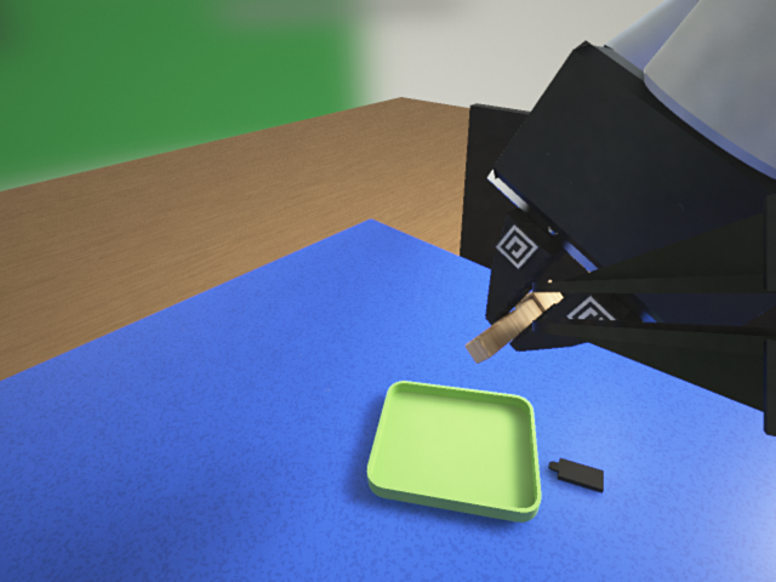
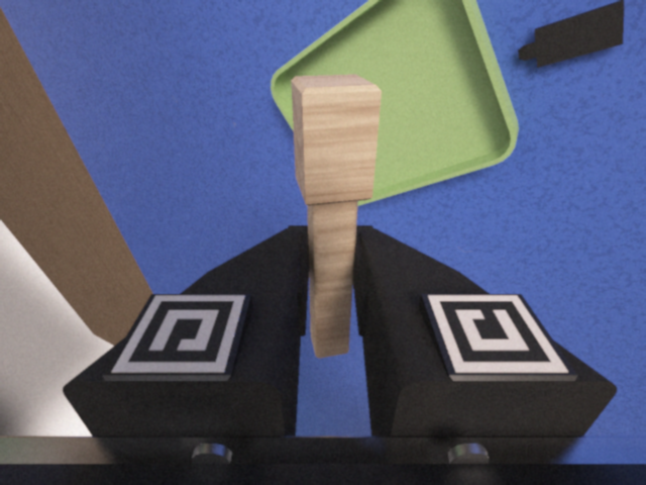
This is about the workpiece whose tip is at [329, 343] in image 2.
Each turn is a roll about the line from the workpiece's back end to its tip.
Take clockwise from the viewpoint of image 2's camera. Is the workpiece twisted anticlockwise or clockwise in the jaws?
Anticlockwise
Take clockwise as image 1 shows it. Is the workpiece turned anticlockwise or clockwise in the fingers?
Clockwise
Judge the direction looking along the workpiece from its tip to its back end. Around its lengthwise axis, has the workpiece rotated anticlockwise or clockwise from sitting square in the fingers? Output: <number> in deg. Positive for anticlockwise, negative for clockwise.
-12
